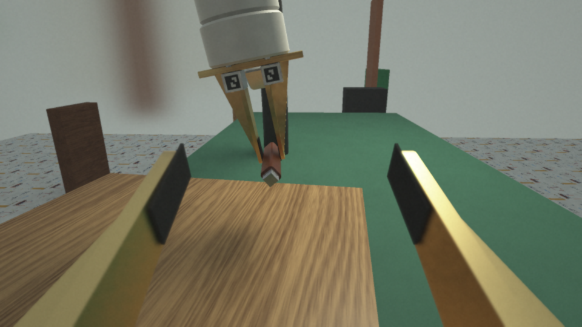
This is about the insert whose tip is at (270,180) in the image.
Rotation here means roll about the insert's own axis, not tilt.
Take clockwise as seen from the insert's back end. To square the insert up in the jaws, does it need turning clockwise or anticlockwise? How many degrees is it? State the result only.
29.4° anticlockwise
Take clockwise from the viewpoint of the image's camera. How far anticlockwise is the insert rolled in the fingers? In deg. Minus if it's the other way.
29.4
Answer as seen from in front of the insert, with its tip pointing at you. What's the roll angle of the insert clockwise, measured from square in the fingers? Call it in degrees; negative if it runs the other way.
-29.4
